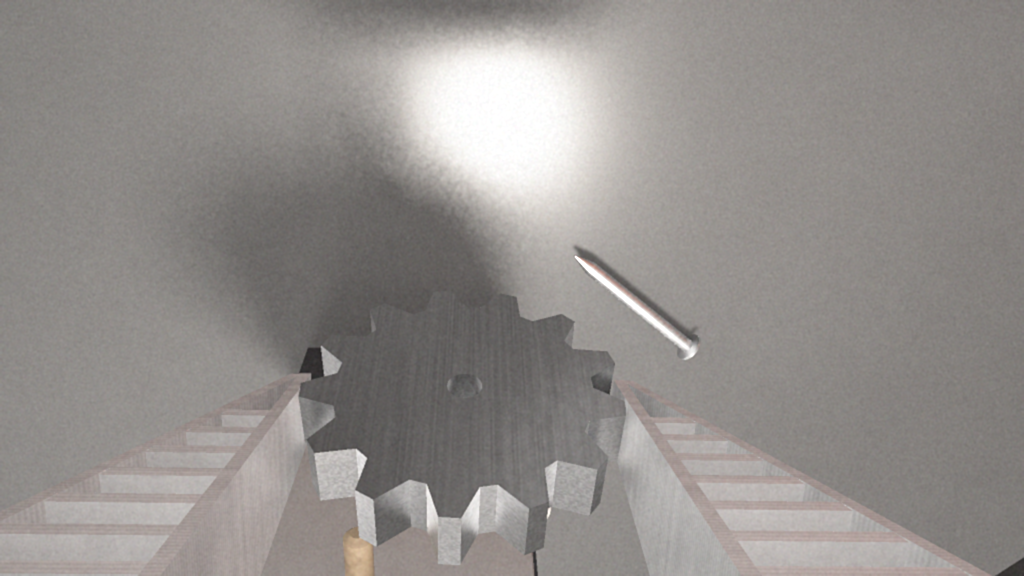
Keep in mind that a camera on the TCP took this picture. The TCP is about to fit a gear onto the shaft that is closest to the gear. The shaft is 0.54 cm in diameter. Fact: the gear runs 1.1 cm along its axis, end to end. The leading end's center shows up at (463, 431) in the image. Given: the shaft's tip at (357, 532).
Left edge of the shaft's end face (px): (349, 532)
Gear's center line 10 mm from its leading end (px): (464, 388)
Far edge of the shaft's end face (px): (358, 526)
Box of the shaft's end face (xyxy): [349, 526, 365, 538]

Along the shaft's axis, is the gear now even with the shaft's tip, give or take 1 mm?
No
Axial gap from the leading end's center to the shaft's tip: 22.3 mm
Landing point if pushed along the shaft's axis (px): (460, 526)

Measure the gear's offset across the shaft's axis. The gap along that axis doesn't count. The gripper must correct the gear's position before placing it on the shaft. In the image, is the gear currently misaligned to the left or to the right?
To the right

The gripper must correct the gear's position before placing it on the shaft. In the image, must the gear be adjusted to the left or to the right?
To the left

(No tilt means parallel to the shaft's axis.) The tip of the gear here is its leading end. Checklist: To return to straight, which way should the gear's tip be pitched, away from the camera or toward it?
The tip should be pitched 8° toward the camera.

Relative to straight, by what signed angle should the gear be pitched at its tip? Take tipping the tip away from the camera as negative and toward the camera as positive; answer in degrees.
+8°

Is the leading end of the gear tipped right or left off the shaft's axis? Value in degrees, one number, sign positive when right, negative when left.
+1

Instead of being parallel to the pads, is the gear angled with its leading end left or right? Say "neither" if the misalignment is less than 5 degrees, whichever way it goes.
neither
